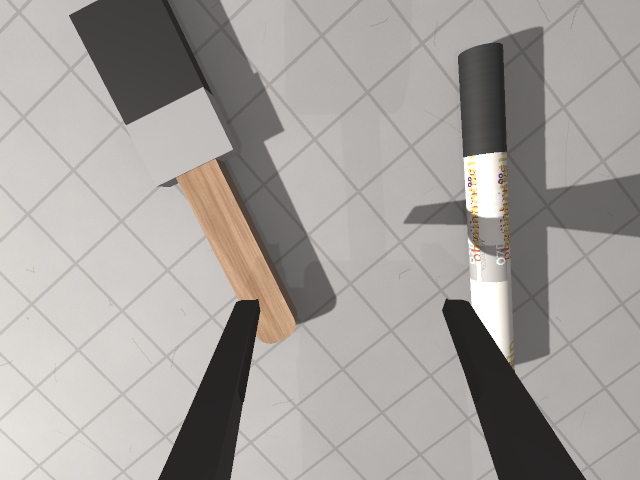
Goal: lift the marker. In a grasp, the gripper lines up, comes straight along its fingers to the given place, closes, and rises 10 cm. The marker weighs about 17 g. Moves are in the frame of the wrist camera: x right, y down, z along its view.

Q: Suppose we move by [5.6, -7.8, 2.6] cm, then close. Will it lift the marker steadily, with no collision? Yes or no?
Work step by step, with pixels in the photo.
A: Open fingertips: [406, 103] and [556, 103]
Their height above the table: 0.4 cm
Way in: clear.
The fingers overlap it by 1.5 cm from their tips.
Width at the pads: 1.6 cm
Once gripped, the pads press on it about 5° from head-on.
Weight: about 17 g
Center of mass: [487, 226]
The pads can hold that.
Answer: Yes

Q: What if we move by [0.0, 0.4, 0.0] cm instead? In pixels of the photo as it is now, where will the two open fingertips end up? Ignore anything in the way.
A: [259, 318] and [443, 317]

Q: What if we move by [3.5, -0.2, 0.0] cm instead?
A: [361, 297] and [546, 297]

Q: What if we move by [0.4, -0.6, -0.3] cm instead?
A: [268, 287] and [458, 287]
